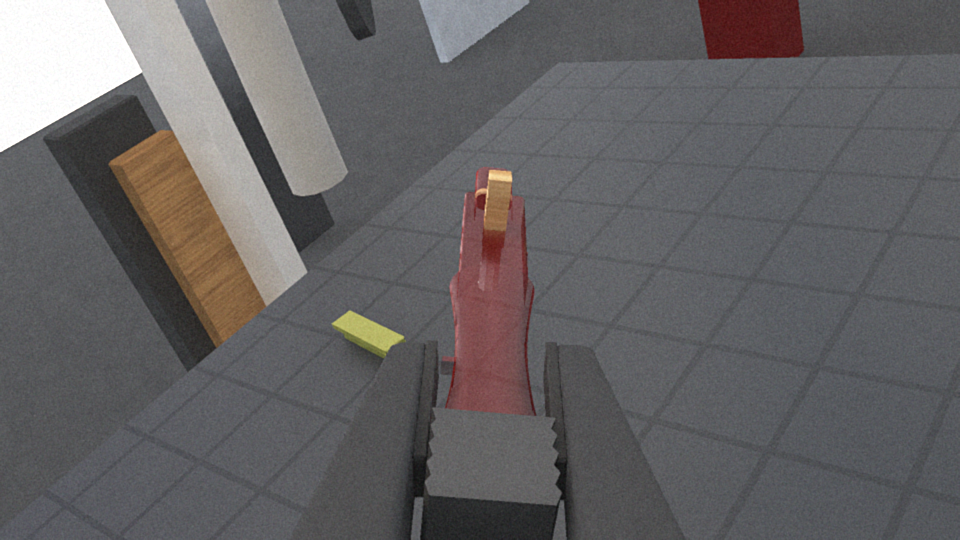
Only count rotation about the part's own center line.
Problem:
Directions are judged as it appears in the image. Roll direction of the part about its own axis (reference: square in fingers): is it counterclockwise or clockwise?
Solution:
Clockwise
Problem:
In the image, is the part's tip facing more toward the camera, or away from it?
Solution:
Away
